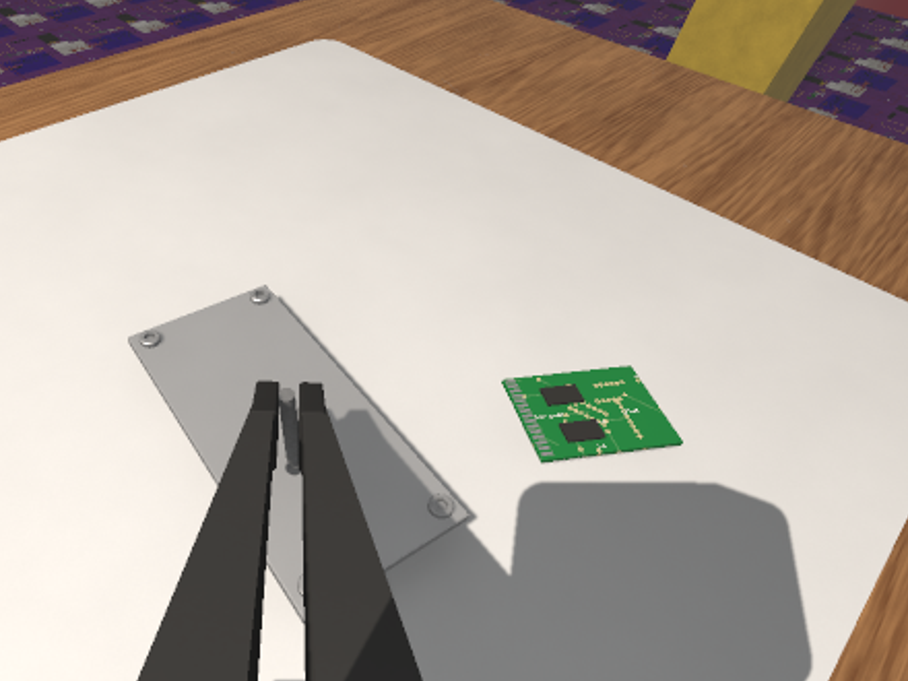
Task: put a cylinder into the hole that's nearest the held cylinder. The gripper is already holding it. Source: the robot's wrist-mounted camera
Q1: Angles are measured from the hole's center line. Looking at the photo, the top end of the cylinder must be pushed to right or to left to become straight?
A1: right
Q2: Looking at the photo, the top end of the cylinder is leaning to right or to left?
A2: left
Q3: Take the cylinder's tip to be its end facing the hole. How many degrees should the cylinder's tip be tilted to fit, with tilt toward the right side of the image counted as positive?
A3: -5°
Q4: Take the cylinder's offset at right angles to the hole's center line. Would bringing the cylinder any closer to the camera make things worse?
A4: No
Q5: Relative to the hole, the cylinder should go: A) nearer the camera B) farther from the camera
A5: A
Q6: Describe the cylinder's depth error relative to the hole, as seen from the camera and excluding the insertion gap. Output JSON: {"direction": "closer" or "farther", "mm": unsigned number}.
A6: {"direction": "farther", "mm": 1.0}
